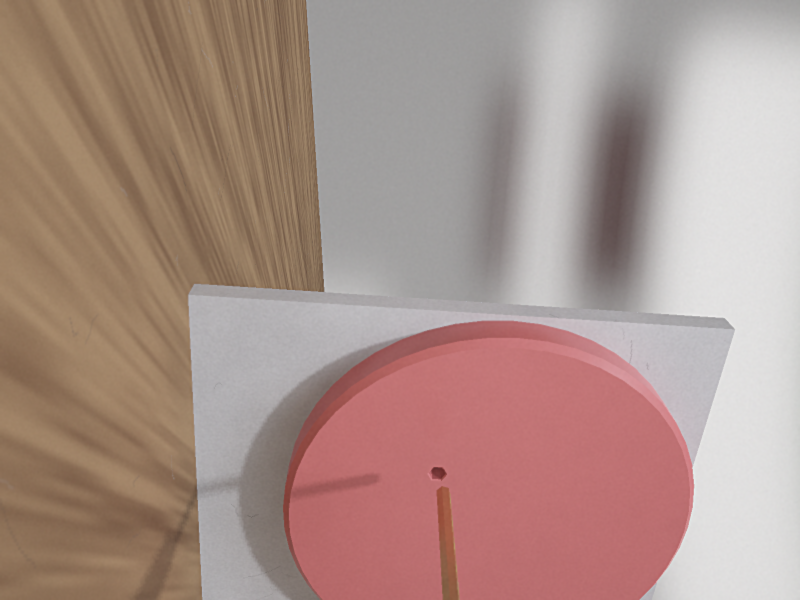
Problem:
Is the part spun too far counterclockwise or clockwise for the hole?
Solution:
Clockwise
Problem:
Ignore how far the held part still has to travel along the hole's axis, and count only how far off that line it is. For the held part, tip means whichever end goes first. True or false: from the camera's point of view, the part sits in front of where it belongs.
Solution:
True
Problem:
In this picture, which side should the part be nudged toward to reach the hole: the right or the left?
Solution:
It should be nudged toward the left.
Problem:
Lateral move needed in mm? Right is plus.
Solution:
-1.0 mm
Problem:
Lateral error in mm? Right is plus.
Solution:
1.0 mm
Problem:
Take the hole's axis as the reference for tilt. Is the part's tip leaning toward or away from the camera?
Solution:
It's leaning away from the camera.
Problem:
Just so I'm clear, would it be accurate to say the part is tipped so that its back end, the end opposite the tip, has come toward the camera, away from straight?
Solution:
Yes
